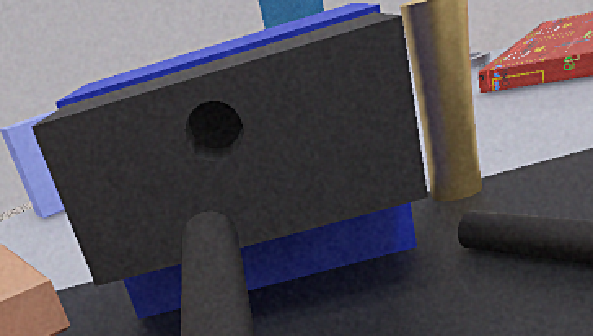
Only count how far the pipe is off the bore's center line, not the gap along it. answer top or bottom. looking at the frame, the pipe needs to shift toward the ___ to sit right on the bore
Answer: top
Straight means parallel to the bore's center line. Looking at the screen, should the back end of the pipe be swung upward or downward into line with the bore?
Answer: upward
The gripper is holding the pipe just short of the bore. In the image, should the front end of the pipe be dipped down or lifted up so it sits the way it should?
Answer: down
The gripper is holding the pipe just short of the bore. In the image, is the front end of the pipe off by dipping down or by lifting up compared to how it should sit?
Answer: up
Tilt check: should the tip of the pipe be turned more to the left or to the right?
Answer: right
